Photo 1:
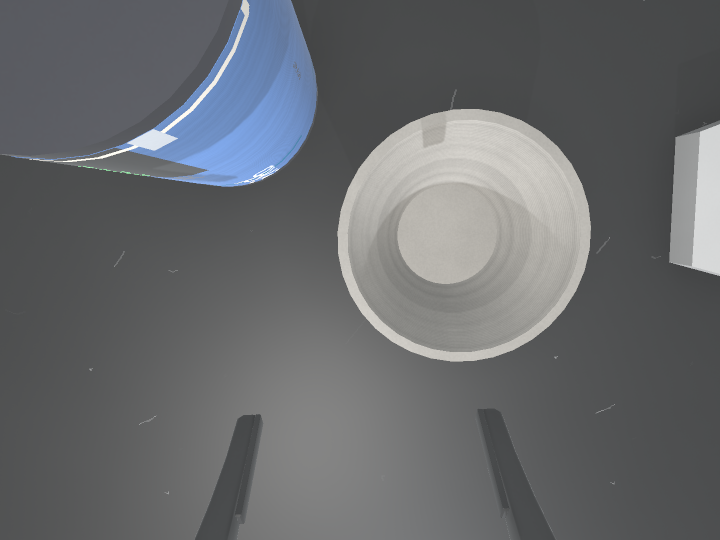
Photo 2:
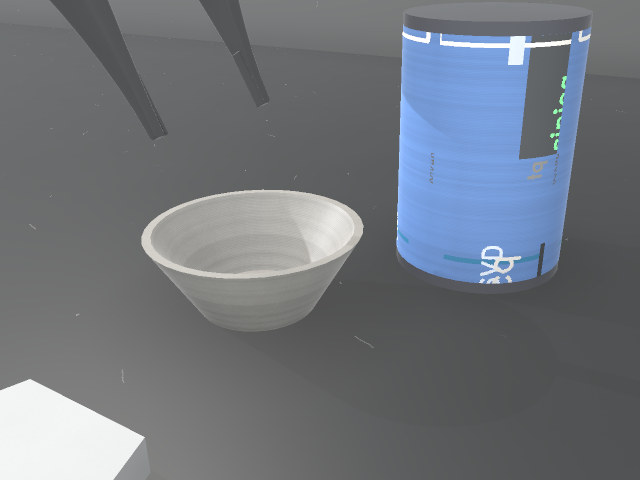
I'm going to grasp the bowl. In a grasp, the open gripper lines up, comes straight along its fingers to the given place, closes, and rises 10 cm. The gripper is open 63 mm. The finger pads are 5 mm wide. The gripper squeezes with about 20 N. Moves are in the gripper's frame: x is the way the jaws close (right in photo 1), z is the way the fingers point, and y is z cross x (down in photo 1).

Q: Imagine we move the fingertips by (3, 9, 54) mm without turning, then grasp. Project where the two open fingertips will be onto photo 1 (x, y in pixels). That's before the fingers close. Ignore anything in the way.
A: (296, 311) and (451, 306)

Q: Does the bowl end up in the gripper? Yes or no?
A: No

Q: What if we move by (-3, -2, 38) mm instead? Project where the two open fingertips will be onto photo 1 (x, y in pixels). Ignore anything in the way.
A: (272, 321) and (446, 316)

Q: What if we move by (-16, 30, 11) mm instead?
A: (238, 439) and (413, 435)

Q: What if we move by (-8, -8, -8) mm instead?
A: (223, 426) and (457, 420)

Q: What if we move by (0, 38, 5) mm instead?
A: (282, 467) and (458, 462)

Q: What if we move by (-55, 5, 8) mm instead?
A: (97, 410) and (294, 405)

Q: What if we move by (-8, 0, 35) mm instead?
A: (256, 332) and (432, 327)

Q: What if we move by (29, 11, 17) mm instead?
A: (361, 391) and (546, 386)

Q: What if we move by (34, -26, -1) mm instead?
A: (379, 361) and (628, 354)
